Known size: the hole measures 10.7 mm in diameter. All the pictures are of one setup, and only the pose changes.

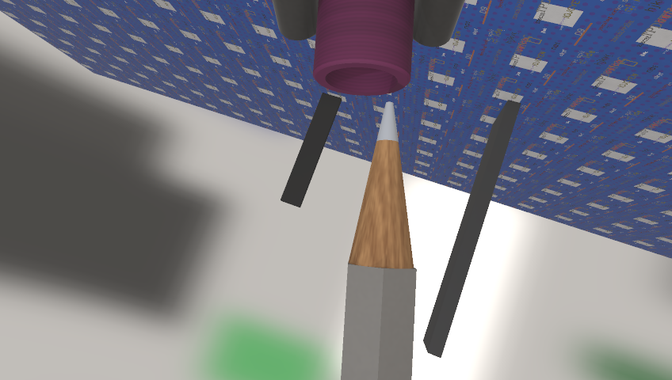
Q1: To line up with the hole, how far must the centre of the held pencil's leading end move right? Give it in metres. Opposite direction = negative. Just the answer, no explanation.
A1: -0.0043

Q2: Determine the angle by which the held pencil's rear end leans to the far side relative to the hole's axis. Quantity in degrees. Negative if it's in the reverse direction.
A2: 0

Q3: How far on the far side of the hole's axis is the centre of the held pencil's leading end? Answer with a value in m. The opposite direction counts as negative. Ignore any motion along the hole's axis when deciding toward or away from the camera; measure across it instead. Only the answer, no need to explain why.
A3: -0.0021

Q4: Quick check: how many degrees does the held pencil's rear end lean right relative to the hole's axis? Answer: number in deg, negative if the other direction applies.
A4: 0

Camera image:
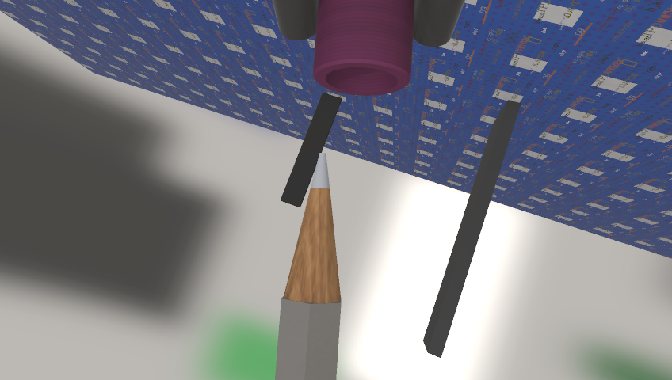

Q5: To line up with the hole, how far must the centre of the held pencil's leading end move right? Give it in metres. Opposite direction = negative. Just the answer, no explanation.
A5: 0.0052

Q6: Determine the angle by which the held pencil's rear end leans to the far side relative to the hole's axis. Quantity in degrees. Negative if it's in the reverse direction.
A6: 0

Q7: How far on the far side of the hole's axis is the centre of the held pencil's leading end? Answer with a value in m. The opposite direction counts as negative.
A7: 0.0059

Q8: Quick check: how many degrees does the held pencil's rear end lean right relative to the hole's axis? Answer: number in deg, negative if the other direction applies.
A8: 0

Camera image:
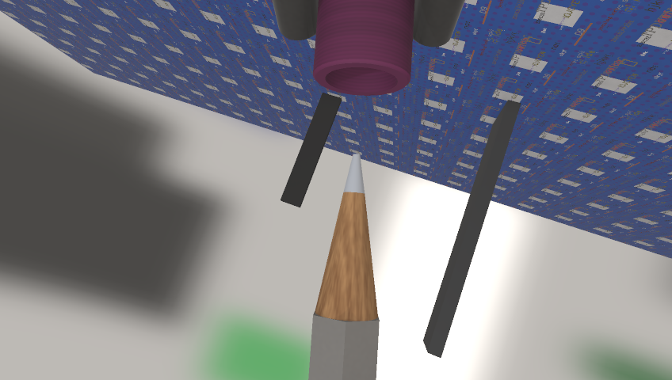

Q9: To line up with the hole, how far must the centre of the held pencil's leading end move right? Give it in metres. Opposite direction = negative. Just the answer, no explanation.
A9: 0.0000

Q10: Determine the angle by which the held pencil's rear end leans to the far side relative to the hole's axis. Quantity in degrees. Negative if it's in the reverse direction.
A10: 0

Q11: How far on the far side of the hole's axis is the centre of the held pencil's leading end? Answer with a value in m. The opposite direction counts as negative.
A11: 0.0000

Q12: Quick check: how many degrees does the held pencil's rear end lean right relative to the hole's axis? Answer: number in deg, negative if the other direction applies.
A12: 0

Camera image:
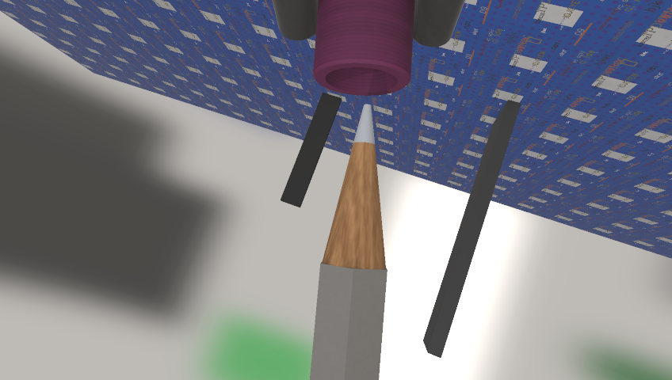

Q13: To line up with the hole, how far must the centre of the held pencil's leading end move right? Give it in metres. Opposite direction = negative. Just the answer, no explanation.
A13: -0.0011

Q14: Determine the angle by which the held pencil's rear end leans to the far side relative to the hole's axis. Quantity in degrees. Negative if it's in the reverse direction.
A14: 1

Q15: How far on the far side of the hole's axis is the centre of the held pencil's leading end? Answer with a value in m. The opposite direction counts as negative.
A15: -0.0016

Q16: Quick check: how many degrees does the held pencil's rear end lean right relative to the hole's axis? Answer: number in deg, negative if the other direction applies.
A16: -1
